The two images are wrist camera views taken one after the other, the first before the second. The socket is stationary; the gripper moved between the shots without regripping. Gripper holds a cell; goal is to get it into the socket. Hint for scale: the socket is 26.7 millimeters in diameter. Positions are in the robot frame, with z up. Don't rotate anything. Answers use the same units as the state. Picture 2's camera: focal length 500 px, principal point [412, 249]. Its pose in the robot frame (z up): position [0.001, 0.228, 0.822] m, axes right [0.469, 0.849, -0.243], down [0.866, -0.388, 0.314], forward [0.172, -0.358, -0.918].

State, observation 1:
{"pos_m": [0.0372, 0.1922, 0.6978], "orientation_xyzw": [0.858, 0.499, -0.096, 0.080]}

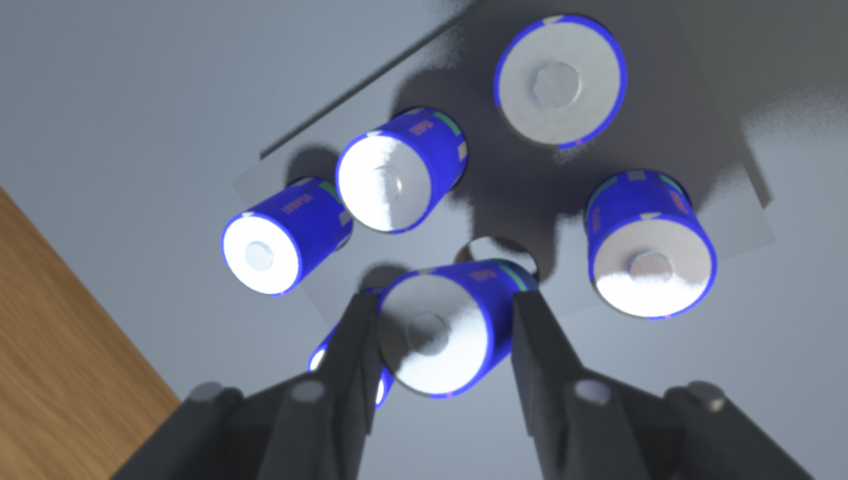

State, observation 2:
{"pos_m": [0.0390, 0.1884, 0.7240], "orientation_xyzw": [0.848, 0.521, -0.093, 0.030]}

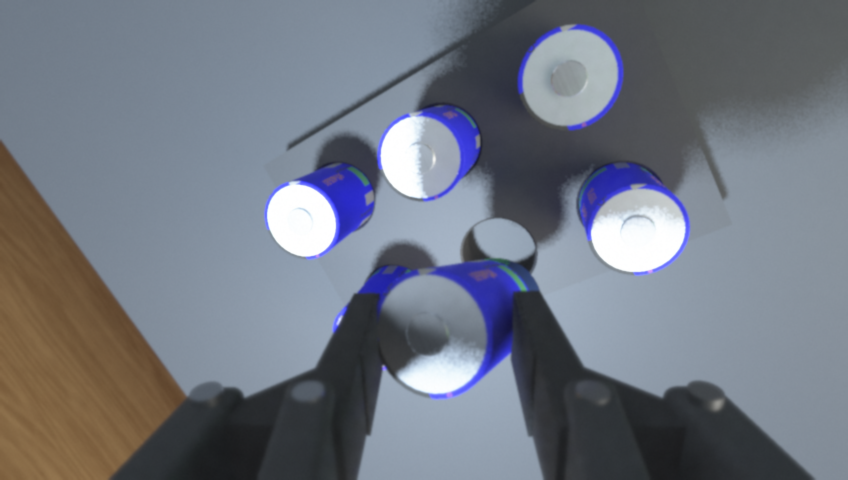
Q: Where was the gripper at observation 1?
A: [0.0372, 0.1922, 0.6978]

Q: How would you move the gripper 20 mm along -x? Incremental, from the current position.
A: [-0.0200, 0.0000, 0.0000]

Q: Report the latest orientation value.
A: [0.848, 0.521, -0.093, 0.030]
